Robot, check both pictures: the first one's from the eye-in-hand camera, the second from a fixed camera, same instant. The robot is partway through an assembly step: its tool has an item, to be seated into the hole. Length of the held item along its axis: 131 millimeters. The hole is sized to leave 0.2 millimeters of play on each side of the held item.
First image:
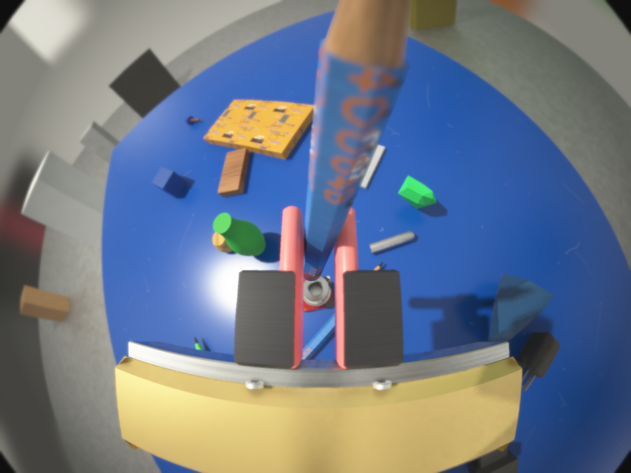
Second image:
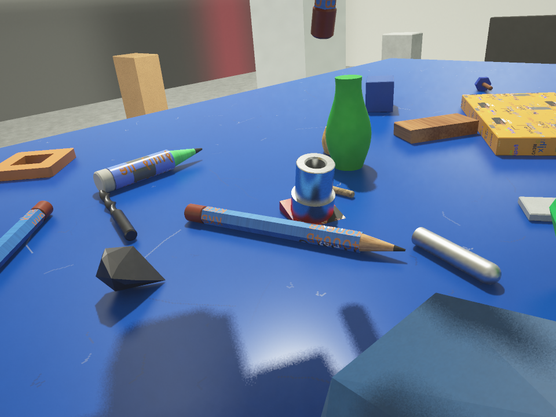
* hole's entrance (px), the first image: (315, 288)
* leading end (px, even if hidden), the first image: (311, 271)
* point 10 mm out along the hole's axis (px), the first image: (315, 286)
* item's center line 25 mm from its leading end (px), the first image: (314, 258)
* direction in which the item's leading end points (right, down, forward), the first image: [-0.07, 0.34, 0.94]
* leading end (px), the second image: (321, 35)
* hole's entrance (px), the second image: (315, 162)
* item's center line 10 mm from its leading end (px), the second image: (324, 13)
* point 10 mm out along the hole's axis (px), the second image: (316, 147)
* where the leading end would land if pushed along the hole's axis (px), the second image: (312, 161)
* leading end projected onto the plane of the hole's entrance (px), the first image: (313, 290)
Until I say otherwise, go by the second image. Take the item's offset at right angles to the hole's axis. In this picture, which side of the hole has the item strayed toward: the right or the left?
It has strayed toward the left.
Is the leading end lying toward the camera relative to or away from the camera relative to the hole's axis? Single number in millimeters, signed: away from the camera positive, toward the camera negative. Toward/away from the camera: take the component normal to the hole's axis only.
0.8
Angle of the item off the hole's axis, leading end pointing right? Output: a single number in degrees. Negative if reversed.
-2
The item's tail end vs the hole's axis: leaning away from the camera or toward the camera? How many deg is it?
5 degrees toward
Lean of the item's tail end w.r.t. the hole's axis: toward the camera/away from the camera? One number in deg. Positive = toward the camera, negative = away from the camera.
5
